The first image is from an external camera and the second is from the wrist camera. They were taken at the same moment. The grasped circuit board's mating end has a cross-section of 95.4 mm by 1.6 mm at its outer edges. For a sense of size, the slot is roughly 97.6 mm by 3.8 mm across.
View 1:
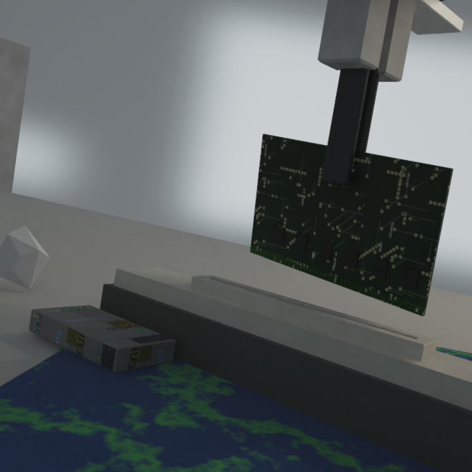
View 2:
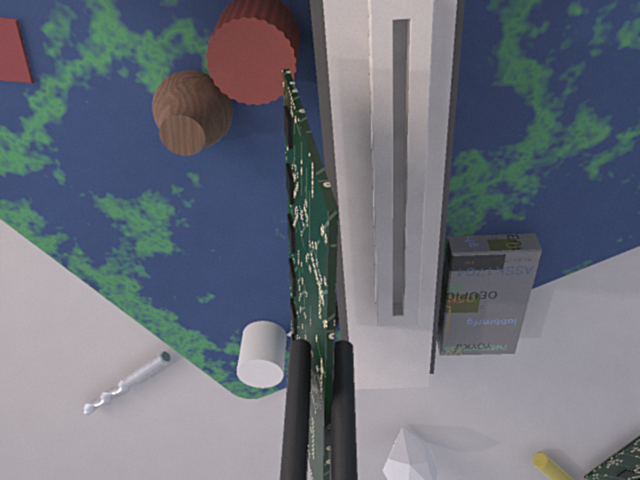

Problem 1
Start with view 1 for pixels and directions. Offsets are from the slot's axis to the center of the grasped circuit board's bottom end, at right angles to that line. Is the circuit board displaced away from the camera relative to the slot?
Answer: Yes

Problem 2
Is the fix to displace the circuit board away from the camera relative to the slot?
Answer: No

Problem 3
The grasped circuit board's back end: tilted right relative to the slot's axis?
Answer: no

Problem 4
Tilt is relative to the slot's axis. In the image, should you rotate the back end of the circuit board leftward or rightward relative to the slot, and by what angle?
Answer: Rightward, 2°

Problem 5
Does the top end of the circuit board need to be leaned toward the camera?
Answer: No

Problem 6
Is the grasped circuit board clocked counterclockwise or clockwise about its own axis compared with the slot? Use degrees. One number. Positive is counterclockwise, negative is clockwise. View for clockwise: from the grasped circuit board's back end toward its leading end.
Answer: -5
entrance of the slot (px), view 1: [301, 304]
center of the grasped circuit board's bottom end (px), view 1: [327, 280]
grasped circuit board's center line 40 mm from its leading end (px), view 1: [339, 194]
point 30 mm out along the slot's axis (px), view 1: [314, 232]
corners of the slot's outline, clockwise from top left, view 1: [209, 278], [214, 278], [417, 337], [413, 338]
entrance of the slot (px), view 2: [399, 198]
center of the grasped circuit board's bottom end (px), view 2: [290, 238]
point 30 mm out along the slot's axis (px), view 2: [411, 273]
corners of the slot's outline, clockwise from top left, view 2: [393, 22], [410, 21], [403, 315], [392, 315]
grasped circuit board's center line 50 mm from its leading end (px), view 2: [319, 378]
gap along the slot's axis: 7.7 mm
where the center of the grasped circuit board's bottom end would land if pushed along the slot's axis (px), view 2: [292, 221]
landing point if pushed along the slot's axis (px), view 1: [324, 296]
